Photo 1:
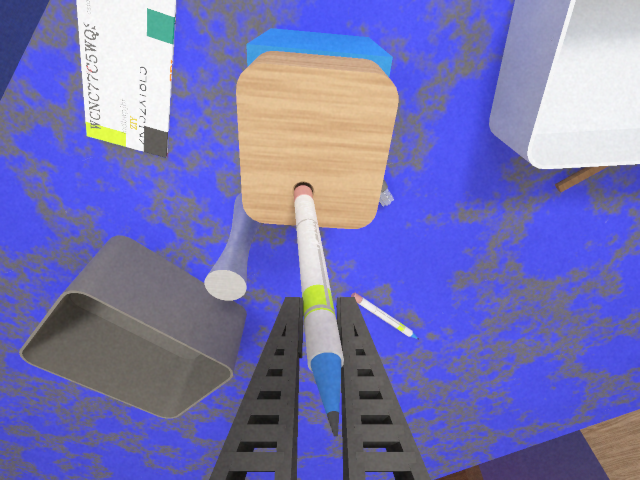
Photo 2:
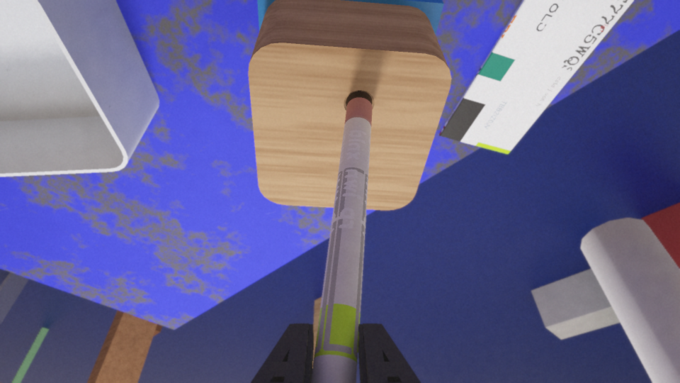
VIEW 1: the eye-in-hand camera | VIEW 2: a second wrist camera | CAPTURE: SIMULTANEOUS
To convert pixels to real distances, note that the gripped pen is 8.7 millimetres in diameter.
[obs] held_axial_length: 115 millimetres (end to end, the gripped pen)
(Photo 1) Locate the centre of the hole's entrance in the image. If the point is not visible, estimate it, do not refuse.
(303, 191)
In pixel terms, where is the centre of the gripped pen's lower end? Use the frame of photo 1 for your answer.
(302, 193)
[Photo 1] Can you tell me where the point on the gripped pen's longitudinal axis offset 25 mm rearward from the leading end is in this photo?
(306, 218)
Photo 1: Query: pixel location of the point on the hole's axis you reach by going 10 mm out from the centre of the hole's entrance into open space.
(302, 201)
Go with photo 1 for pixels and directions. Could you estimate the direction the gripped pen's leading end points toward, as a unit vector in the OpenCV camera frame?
[-0.10, -0.53, 0.84]
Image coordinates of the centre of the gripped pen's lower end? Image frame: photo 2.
(359, 106)
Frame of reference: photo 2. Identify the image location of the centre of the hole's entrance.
(359, 103)
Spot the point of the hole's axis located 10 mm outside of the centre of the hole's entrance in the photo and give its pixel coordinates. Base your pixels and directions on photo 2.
(360, 120)
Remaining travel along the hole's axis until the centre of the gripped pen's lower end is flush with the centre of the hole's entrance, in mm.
1.6 mm
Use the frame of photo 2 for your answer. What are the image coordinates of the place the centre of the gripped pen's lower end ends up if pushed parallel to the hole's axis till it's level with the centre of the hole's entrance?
(359, 103)
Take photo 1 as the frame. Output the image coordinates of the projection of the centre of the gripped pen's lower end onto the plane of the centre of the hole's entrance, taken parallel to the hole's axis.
(302, 191)
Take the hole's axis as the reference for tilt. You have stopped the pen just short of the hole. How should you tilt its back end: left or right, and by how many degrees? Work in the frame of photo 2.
Right, 6°
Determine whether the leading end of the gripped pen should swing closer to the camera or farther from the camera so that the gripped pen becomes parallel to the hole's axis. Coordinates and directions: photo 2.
Farther
